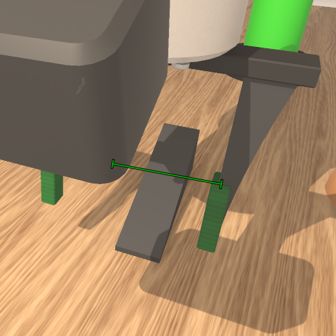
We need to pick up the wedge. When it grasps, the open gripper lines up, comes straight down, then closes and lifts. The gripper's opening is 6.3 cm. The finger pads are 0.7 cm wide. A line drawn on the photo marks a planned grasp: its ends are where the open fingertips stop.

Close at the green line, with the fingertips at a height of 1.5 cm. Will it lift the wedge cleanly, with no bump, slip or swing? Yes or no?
Yes
